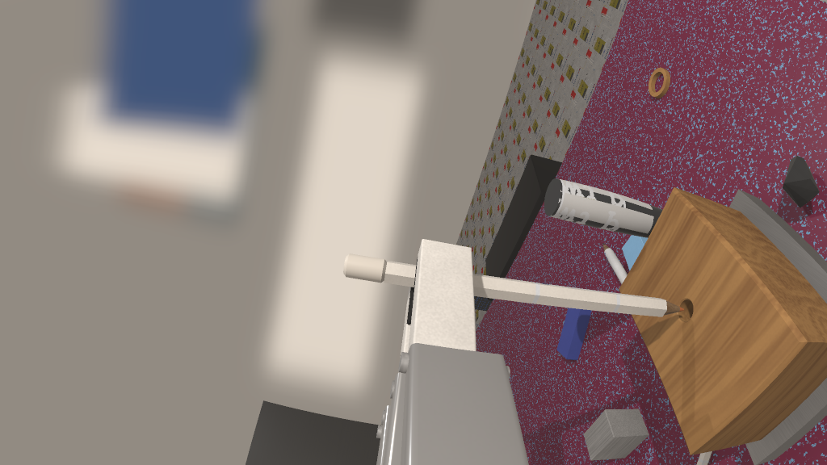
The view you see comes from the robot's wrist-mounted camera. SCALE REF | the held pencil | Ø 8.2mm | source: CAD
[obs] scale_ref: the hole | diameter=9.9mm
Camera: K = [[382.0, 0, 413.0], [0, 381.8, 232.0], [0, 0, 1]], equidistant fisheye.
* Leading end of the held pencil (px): (683, 309)
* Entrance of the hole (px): (685, 310)
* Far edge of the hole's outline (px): (677, 309)
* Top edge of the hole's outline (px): (686, 299)
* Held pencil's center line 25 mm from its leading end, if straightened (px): (642, 304)
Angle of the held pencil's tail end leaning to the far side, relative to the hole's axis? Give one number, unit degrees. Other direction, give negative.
1.6
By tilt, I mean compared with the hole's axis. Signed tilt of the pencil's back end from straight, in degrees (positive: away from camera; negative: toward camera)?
+1.6°
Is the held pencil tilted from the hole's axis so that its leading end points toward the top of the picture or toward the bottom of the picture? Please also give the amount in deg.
1.4° up
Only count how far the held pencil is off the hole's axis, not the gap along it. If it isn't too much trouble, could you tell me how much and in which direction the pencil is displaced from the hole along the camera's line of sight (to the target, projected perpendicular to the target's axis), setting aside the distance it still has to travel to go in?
1 mm toward the camera
